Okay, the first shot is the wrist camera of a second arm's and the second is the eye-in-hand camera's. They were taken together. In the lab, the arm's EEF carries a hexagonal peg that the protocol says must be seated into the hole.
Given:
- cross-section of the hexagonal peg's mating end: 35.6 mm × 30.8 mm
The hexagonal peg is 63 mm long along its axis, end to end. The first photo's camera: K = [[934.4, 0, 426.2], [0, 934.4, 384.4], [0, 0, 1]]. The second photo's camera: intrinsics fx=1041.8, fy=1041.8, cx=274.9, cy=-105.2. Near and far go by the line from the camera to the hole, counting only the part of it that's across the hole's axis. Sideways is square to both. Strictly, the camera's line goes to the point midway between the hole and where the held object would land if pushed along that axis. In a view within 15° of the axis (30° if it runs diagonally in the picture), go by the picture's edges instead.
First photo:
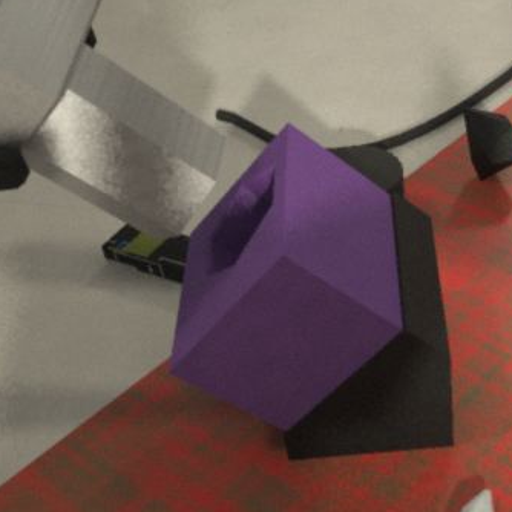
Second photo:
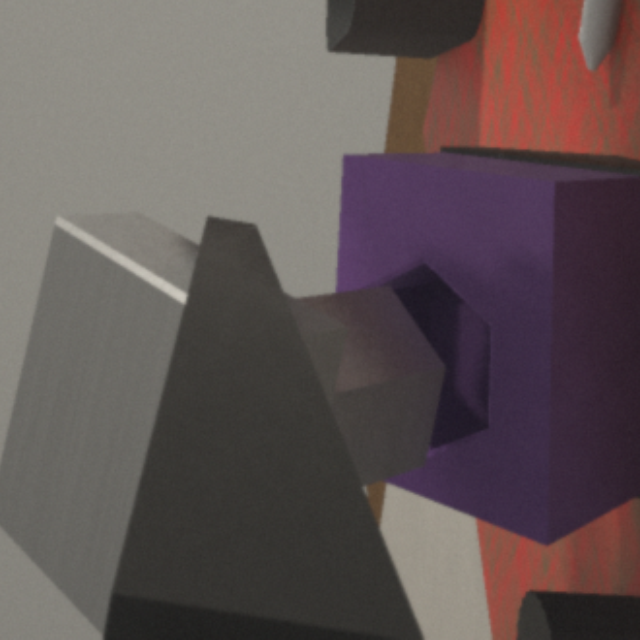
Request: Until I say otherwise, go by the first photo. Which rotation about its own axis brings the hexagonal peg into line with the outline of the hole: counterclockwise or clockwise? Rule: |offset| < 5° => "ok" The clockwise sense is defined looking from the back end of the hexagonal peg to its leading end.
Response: Counterclockwise
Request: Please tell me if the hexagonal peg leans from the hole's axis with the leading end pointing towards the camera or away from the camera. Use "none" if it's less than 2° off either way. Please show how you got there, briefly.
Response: If it were straight, the hexagonal peg would be seen about 76° from end-on
It's seen about 75° from end-on
Its back end leans 76 - 75 = 1° towards the camera, so its leading end points away from the camera
=> none
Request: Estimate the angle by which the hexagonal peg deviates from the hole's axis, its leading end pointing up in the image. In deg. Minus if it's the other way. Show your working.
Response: Leading end at [191, 189]
50 mm back along its center line: [17, 83]
If it were straight, that would be at [18, 81]
The difference has a component of 2.4 px down in the image
At about 4.01 px/mm, that's 2.4 / 4.01 = 0.6 mm
Its back end leans asin(0.6 / 50) = 1° that way, so its leading end points up in the image
=> 1
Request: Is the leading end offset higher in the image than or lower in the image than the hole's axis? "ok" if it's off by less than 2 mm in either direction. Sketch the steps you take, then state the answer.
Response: Leading end at [191, 189], hole at [238, 222]
Gap along the axis ≈ 15.8 mm
Pushed straight in, it lands at [238, 219]
Its miss has a component of 2.2 px up in the image
Scale that way ≈ 3.49 px/mm
Offset = 2.2 / 3.49 = 0.6 mm
=> ok
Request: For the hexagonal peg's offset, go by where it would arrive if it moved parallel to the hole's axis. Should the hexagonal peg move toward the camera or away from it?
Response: toward
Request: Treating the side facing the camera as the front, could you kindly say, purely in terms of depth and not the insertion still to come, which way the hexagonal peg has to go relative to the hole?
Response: Toward the front
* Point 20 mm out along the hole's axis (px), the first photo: [177, 183]
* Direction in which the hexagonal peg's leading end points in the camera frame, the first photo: [0.73, 0.42, 0.54]
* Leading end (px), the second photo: [370, 378]
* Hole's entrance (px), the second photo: [418, 358]
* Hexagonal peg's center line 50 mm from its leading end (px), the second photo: [173, 423]
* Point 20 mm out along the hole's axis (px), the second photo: [356, 373]
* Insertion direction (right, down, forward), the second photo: [0.68, 0.17, 0.71]
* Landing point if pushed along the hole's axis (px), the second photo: [418, 365]
